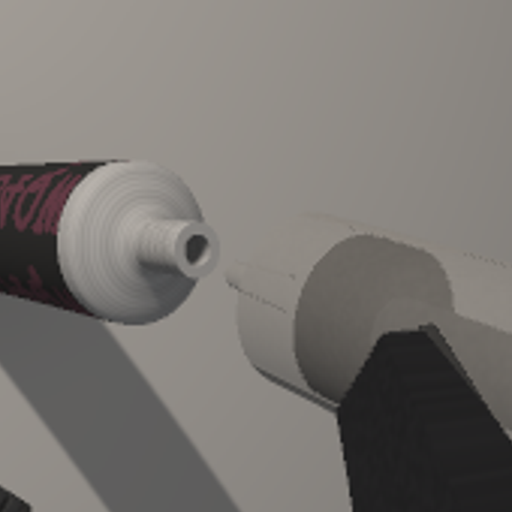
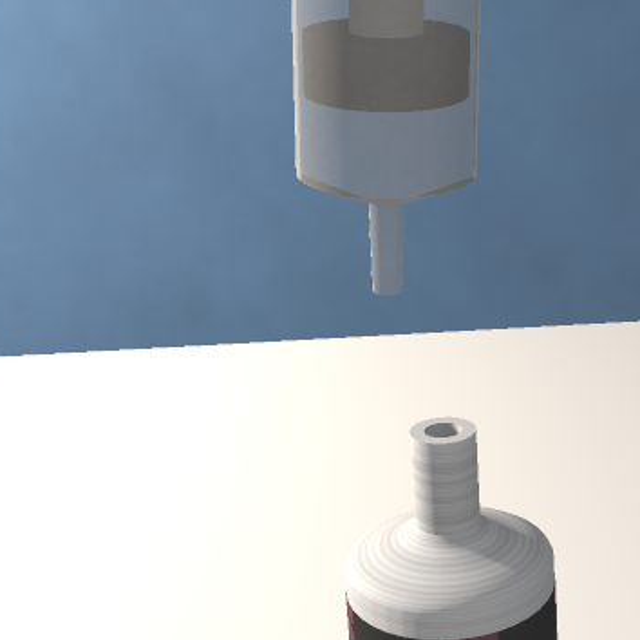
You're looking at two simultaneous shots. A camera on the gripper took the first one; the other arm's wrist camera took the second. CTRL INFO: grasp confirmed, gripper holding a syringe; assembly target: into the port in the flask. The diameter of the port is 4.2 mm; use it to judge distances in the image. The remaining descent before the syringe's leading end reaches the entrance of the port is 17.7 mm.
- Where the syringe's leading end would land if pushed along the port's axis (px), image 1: x=155, y=262
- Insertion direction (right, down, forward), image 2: [0.04, 0.97, 0.24]
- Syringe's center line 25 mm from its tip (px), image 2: x=386, y=50
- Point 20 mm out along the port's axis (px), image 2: x=433, y=255
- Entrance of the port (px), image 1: x=197, y=250
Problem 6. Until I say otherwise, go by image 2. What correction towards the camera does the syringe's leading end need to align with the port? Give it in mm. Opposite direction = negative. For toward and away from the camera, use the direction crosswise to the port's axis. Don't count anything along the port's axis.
-4.3
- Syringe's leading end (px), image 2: x=387, y=290
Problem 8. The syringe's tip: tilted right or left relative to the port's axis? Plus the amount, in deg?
Left, 3 degrees
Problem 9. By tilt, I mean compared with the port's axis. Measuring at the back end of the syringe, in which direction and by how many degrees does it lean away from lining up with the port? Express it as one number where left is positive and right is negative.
-3°
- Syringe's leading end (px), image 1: x=235, y=274
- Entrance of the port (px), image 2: x=442, y=430
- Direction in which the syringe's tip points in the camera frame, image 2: [-0.03, 0.95, 0.32]
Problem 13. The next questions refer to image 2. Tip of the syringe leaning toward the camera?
No
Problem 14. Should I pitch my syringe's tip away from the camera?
No.
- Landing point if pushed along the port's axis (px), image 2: x=397, y=449
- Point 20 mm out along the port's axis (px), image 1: x=291, y=262
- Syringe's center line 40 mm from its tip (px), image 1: x=500, y=377
